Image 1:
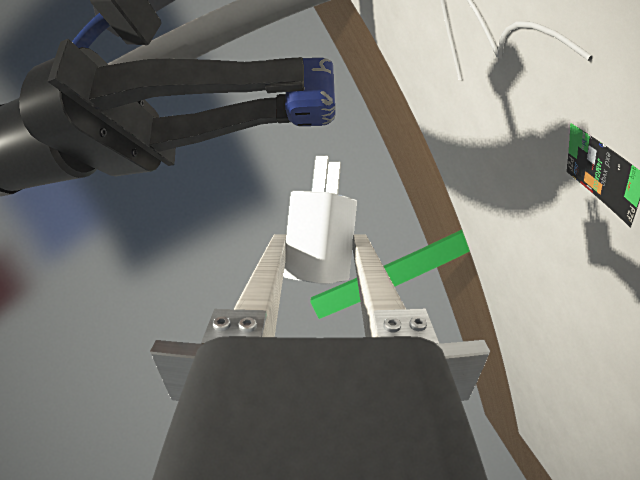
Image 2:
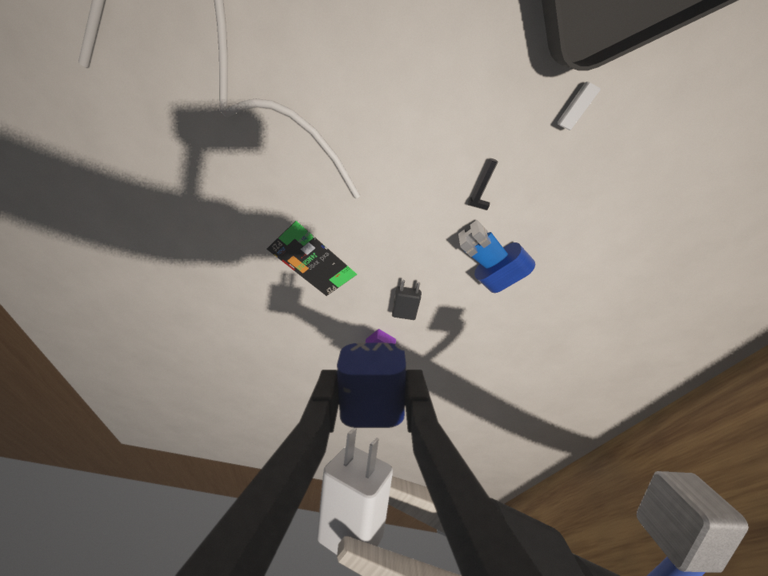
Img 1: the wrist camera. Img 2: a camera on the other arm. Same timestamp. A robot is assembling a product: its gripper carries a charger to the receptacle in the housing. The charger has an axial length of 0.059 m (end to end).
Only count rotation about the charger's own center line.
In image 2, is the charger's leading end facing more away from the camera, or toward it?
toward
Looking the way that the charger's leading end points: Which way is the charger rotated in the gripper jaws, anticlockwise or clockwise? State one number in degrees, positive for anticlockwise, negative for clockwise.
31
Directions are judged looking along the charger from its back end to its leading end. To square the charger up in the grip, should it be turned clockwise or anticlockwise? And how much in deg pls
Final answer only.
clockwise, 31 degrees
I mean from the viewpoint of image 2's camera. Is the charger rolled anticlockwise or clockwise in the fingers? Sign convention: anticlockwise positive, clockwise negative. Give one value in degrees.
-31
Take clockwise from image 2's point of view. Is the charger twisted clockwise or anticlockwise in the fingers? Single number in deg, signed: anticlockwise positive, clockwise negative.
-31
